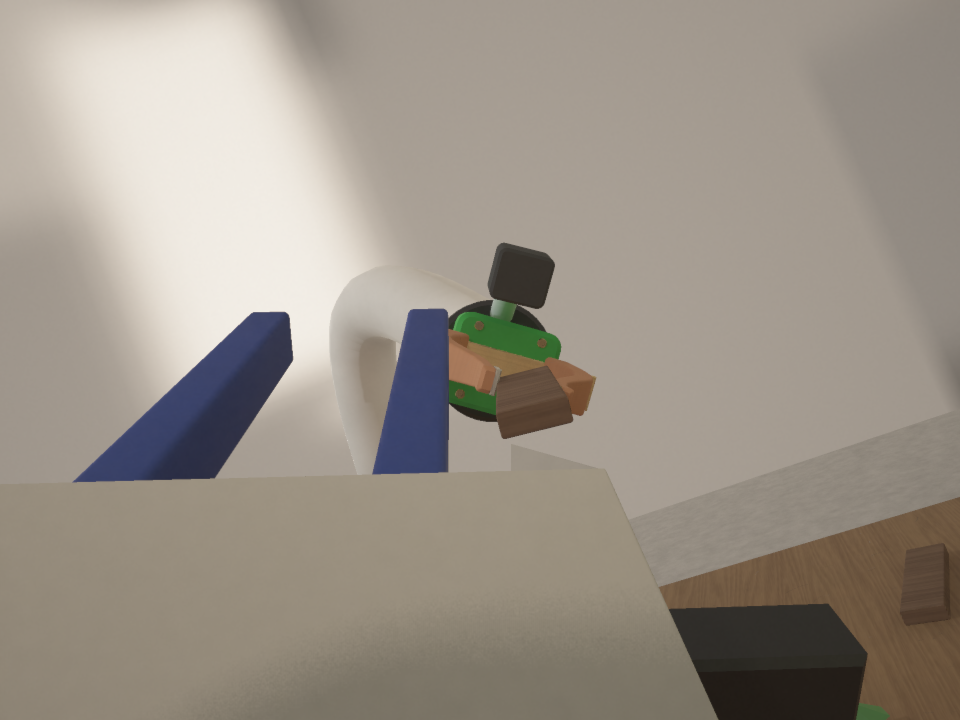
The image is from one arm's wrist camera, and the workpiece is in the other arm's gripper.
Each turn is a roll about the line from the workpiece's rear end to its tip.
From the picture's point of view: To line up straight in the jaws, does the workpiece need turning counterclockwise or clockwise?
clockwise
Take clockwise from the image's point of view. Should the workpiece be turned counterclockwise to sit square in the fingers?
no
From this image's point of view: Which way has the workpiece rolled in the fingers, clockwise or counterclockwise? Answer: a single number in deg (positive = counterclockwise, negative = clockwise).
30
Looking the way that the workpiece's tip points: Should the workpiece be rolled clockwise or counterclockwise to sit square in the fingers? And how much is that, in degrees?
30° counterclockwise
